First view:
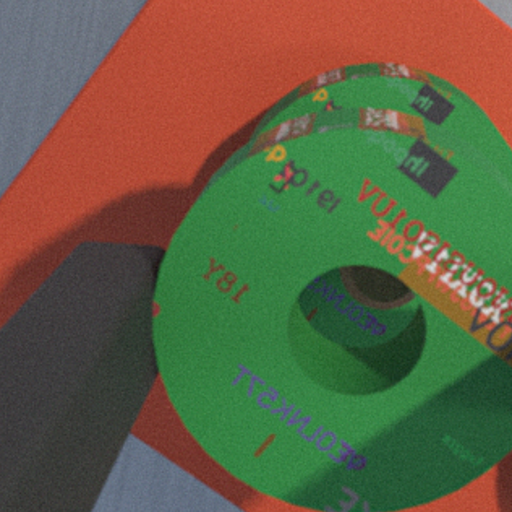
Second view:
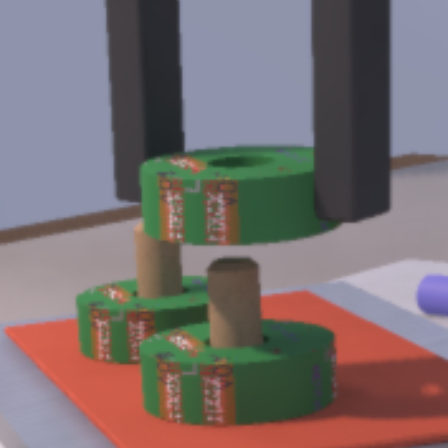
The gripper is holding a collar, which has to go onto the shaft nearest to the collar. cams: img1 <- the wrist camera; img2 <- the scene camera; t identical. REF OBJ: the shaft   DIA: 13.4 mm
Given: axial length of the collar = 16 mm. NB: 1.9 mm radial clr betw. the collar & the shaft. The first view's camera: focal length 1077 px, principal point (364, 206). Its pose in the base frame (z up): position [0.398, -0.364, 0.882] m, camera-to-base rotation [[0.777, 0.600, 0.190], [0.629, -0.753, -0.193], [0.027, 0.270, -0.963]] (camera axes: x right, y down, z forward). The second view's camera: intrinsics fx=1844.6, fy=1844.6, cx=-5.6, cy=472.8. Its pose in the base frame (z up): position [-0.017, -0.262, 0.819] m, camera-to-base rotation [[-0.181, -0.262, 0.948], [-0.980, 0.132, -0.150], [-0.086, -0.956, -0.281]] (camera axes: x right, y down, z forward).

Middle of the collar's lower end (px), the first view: (358, 289)
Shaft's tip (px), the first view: (385, 271)
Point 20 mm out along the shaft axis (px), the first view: (392, 321)
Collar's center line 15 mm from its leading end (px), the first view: (357, 328)
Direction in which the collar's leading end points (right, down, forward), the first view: [0.01, -0.25, 0.97]
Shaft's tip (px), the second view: (232, 259)
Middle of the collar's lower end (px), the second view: (242, 224)
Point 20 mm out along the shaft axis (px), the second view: (228, 181)
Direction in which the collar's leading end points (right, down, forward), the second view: [0.07, 0.95, 0.32]
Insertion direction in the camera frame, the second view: [0.09, 0.96, 0.28]
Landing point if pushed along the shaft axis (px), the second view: (244, 261)
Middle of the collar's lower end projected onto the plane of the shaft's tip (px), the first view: (357, 267)

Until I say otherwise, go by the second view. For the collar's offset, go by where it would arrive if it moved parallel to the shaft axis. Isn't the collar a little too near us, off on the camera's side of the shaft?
Yes

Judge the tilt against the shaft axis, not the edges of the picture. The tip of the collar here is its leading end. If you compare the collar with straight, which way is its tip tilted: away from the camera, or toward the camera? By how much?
Away from the camera, 2 degrees

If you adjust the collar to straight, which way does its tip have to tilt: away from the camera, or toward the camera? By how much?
Toward the camera, 2 degrees

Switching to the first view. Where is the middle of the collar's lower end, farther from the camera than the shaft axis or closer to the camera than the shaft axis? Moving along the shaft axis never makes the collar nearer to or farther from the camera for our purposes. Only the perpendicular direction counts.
Closer
